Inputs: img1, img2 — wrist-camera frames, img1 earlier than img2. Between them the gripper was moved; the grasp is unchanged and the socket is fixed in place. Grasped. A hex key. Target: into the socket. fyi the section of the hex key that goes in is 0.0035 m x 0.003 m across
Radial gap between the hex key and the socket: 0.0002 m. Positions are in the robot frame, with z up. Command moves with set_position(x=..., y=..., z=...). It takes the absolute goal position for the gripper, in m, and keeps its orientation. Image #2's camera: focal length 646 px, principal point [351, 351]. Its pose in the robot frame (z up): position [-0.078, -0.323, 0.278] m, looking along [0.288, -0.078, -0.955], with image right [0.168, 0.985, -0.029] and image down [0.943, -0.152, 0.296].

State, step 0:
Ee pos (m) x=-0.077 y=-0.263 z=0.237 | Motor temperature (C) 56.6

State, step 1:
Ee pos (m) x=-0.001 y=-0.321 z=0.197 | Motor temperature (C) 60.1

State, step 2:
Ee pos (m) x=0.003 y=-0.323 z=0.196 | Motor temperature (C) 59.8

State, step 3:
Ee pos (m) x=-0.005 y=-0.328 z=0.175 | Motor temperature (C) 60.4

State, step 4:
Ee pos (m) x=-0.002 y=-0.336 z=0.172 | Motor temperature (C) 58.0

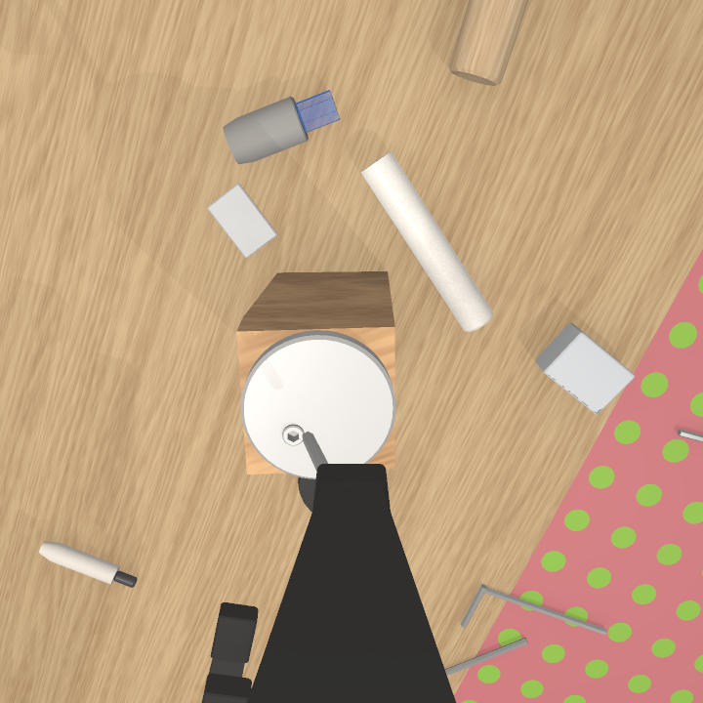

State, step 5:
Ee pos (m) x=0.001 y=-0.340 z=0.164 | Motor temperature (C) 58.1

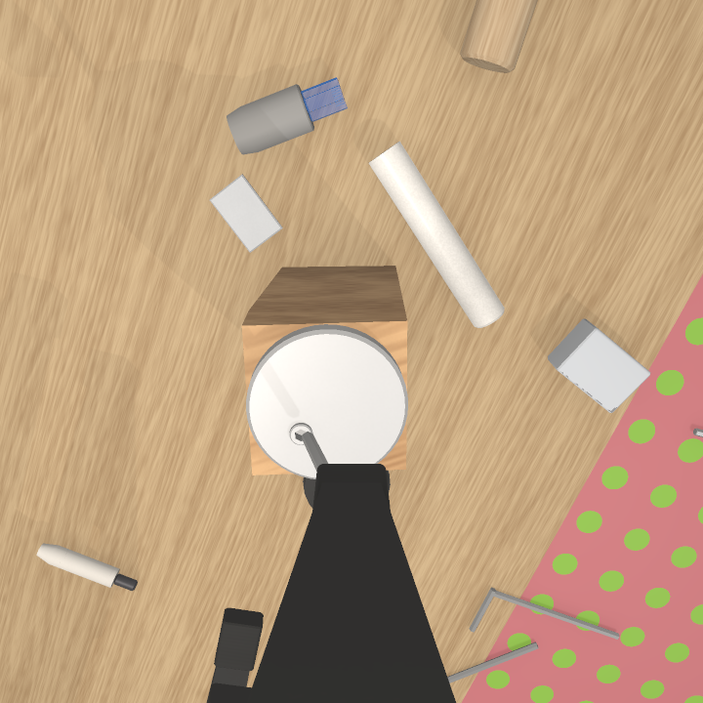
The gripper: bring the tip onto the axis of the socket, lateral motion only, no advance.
set_position(x=0.002, y=-0.342, z=0.164)
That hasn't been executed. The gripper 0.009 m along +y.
set_position(x=0.001, y=-0.331, z=0.164)
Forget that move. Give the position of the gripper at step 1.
x=-0.001 y=-0.321 z=0.197
